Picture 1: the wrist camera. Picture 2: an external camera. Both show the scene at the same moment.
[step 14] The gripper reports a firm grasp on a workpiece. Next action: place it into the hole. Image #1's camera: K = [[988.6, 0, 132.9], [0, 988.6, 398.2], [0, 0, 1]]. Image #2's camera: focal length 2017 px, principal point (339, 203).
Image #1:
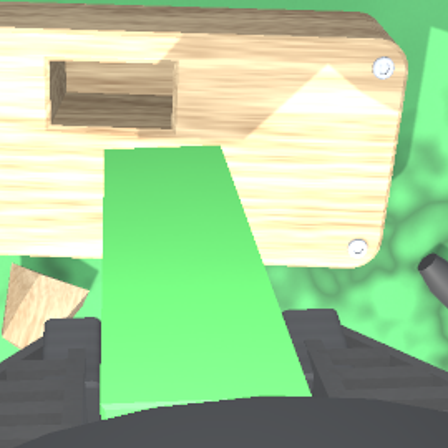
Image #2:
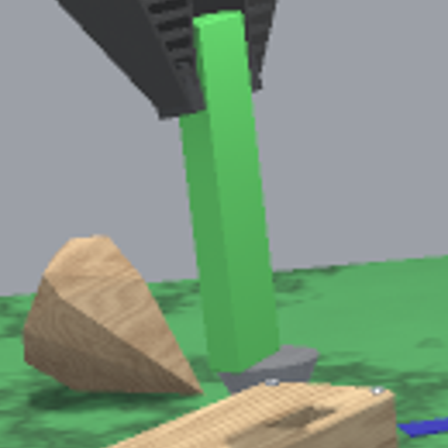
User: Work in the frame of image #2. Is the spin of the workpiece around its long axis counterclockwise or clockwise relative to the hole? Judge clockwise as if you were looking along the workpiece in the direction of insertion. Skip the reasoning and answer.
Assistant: Counterclockwise
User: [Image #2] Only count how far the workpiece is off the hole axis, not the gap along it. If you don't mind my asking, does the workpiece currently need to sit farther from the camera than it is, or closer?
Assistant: farther
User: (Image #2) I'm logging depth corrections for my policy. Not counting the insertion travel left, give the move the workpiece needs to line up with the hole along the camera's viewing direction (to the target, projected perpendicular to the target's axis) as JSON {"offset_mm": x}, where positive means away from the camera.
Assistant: {"offset_mm": 3.9}
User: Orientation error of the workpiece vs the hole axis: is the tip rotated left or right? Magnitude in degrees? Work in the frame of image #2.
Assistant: Right, 1.6°
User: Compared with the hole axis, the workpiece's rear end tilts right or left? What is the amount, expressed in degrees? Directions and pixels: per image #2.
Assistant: Left, 1.6°
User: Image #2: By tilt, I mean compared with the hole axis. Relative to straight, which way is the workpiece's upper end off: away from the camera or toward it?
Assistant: Its upper end is off toward the camera.
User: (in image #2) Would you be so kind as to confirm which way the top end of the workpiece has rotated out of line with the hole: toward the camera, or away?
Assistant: Toward
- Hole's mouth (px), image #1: (110, 96)
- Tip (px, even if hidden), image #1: (162, 172)
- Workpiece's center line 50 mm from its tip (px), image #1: (177, 265)
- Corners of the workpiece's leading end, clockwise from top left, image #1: (106, 150), (217, 146), (217, 193), (108, 197)
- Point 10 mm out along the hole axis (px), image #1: (107, 108)
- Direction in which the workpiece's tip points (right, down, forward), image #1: [-0.02, -0.49, 0.87]
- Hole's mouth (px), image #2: (301, 416)
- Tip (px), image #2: (245, 361)
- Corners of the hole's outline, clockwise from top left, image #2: (257, 425), (306, 403), (344, 406), (296, 428)
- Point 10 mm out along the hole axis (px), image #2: (298, 383)
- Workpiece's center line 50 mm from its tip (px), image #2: (226, 197)
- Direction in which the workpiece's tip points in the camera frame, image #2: [0.10, 0.97, 0.21]
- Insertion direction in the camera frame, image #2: [0.08, 0.99, 0.14]
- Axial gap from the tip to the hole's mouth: 19.1 mm
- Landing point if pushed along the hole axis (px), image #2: (251, 423)
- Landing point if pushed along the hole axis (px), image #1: (165, 145)
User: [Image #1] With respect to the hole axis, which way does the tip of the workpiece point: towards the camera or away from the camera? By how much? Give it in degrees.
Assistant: Away, 1.8°
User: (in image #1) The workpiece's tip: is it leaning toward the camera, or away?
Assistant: away
